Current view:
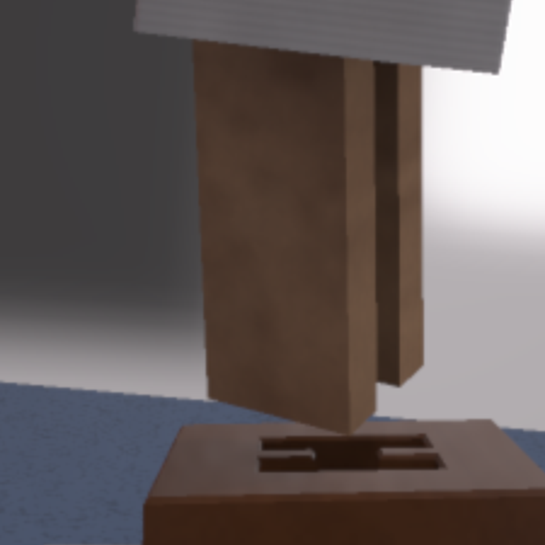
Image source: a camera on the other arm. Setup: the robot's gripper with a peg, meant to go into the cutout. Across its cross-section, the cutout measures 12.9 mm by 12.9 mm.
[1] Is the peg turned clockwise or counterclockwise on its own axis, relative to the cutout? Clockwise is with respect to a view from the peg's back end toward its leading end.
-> clockwise
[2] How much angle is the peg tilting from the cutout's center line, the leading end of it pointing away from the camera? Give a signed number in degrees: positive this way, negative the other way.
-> 19
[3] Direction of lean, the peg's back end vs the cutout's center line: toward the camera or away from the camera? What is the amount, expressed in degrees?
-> toward, 19 deg
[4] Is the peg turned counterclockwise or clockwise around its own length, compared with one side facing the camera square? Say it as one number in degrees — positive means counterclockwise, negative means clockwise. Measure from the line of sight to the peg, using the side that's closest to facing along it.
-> -30
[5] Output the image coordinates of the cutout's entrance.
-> (346, 451)
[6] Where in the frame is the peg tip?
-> (318, 381)
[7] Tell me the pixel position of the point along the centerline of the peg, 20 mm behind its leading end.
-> (312, 126)
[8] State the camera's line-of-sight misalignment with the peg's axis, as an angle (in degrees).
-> 63 deg
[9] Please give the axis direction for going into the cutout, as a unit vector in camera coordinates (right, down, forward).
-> [0.01, 0.99, -0.13]
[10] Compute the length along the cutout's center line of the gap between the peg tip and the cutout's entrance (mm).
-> 5.2 mm
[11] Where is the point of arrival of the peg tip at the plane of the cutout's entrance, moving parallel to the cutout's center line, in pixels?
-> (318, 452)
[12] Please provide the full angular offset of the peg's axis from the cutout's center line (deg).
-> 19 deg
